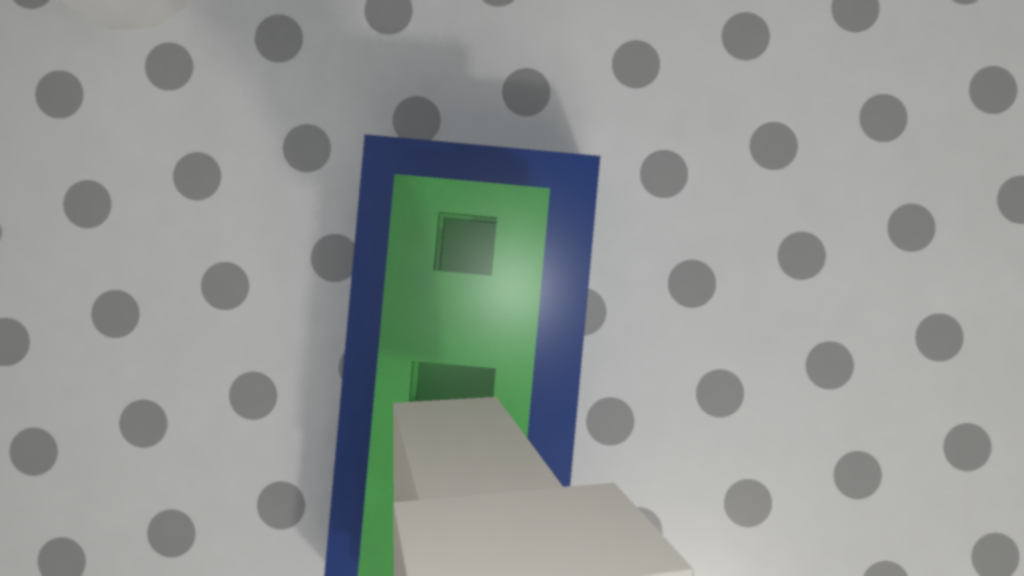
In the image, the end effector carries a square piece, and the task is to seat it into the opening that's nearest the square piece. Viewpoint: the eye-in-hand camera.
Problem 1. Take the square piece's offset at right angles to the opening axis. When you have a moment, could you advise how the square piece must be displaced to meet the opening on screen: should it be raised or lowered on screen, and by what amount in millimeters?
Raised, 4.1 mm

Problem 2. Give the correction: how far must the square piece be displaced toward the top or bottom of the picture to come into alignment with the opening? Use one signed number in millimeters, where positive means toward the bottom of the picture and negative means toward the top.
-4.1 mm

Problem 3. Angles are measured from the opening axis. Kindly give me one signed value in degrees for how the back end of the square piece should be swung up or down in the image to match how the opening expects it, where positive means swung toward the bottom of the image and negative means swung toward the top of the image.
-9°

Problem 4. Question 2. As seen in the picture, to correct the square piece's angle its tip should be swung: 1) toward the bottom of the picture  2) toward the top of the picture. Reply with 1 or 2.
1

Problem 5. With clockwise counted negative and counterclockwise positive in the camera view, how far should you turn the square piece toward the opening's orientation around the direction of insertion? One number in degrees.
-5°

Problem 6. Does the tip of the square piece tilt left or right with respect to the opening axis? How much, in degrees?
14 degrees left
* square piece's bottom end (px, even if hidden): (444, 447)
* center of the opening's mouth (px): (450, 406)
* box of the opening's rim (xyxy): [404, 360, 496, 452]
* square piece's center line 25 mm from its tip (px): (460, 485)
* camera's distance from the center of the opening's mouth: 24.8 cm
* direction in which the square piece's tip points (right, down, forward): [-0.24, -0.15, 0.96]

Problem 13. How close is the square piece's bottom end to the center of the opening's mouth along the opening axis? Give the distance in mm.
Unclear when looking along the axis: probably 39 to 65 mm. A side view would settle it.
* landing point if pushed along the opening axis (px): (457, 418)
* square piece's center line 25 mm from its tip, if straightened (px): (435, 470)
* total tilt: 17 degrees
